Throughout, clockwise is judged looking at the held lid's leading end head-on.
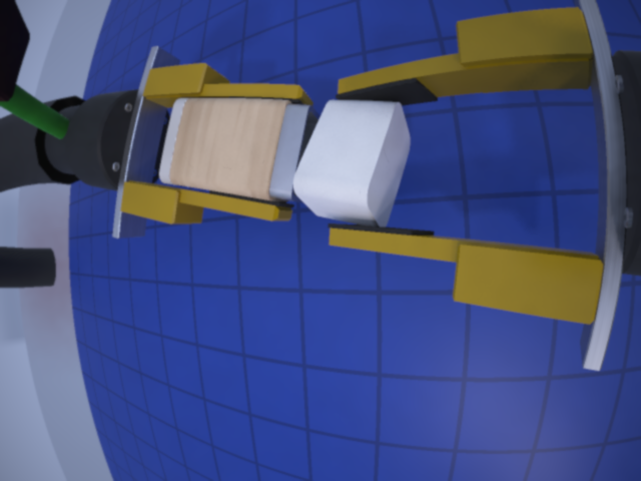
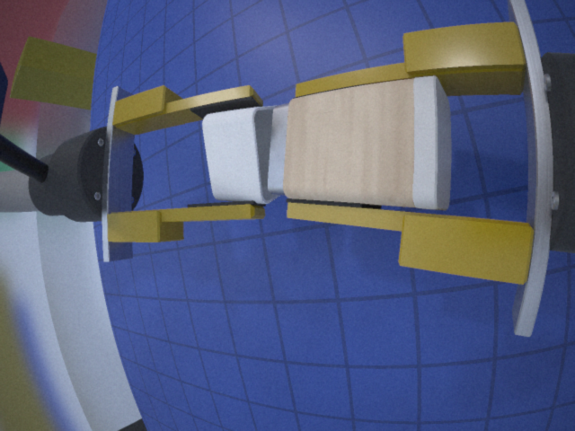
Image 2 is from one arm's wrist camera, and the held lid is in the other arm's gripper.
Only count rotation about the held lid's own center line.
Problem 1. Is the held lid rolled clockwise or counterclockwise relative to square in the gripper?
Counterclockwise
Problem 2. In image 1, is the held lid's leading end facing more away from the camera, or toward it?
Away
